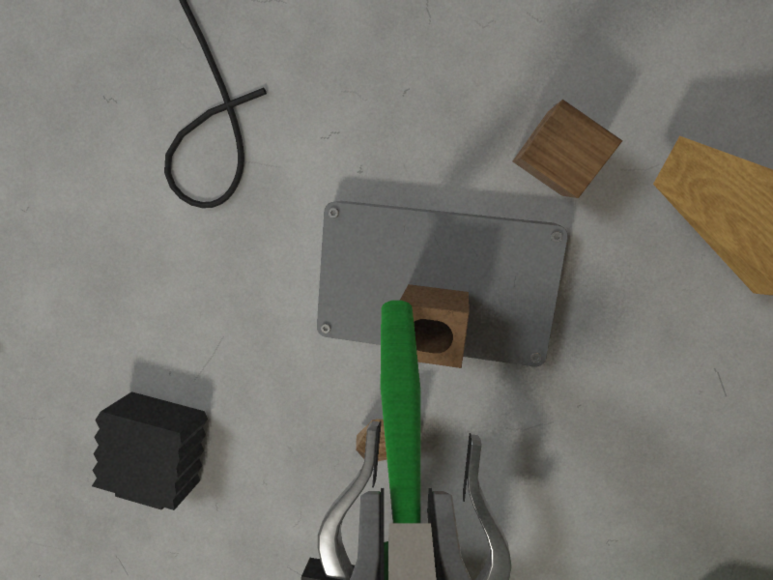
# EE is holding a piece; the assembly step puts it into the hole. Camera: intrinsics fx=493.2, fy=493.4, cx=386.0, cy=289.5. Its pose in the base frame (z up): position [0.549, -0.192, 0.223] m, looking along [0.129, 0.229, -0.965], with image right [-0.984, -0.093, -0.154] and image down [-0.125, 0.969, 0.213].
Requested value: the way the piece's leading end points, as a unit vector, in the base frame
[0.18, -0.24, -0.95]
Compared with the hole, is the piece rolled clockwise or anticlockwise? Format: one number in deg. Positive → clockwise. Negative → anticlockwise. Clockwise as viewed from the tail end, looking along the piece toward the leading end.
-4
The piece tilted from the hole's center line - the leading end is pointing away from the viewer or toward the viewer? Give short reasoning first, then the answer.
Leading end at (396, 305)
50 mm back along its center line: (399, 376)
If it were straight, that would be at (376, 341)
The difference has a component of 26.9 px away from the viewer
At about 2.76 px/mm, that's 26.9 / 2.76 = 9.7 mm
Its tail end leans asin(9.7 / 50) = 11° that way, so its leading end points toward the viewer
So: toward
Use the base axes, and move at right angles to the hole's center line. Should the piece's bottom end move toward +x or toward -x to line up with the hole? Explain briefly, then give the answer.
Move to the right ≈ 18.2 mm, along [-0.97, 0.23, 0.00]
Move away from the viewer ≈ 8.7 mm, along [0.23, 0.97, 0.00]
x: 18.2 × -0.97 + 8.7 × 0.23 = -15.7 mm
So: -x
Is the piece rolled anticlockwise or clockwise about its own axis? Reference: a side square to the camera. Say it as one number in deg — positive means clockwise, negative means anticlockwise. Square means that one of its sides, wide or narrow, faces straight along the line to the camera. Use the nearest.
3
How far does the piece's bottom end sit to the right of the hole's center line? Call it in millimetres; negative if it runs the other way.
-18.2
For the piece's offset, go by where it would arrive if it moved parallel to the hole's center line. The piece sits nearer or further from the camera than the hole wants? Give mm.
Nearer, 8.7 mm.
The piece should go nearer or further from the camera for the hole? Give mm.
Further, 8.7 mm.
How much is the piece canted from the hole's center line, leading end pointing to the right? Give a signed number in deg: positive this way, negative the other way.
-13
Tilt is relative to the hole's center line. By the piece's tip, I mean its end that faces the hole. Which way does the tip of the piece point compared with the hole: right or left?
Left
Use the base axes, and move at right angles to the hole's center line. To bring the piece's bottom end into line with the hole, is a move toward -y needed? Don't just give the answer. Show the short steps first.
Move to the right ≈ 18.2 mm, along [-0.97, 0.23, 0.00]
Move away from the viewer ≈ 8.7 mm, along [0.23, 0.97, 0.00]
y: 18.2 × 0.23 + 8.7 × 0.97 = 12.6 mm
So: no
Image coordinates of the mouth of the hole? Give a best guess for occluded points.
(429, 336)
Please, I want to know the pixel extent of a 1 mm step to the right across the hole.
2.3
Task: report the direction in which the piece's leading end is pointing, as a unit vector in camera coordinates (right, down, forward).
[0.00, -0.46, 0.89]
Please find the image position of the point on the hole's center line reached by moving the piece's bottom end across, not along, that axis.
(429, 337)
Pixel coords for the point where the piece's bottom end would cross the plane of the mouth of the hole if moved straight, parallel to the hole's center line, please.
(397, 303)
